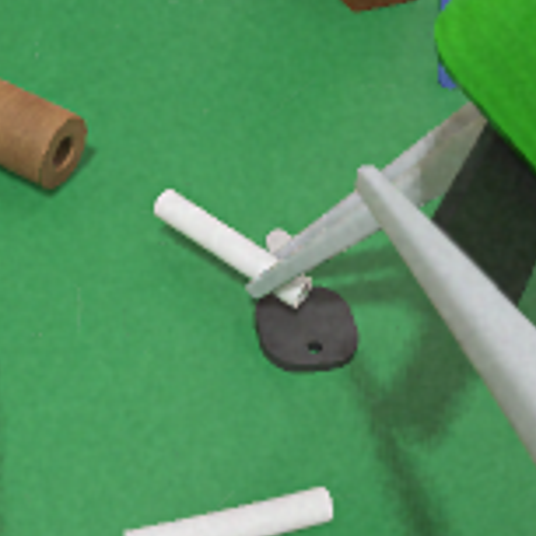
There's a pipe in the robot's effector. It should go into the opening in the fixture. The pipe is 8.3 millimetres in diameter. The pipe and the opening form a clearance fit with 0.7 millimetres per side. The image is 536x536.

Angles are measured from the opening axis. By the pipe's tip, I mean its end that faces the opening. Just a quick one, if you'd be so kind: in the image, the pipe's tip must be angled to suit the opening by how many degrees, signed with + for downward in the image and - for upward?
+6°
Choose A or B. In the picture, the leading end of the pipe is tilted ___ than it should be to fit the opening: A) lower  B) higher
B
